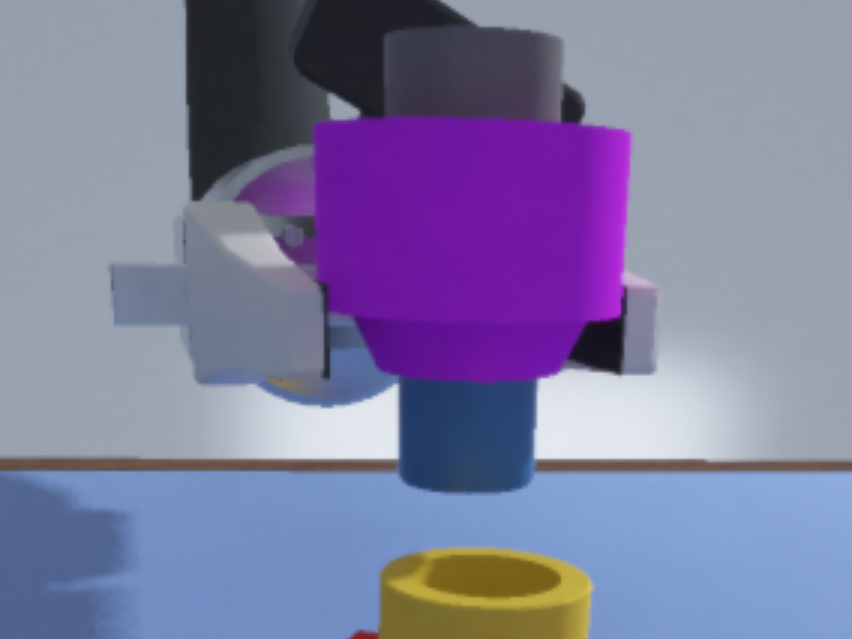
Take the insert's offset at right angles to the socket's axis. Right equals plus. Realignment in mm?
4 mm

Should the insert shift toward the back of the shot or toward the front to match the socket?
Toward the front

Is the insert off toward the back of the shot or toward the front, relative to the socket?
Toward the back

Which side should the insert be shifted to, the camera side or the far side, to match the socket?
The camera side, 19 mm.
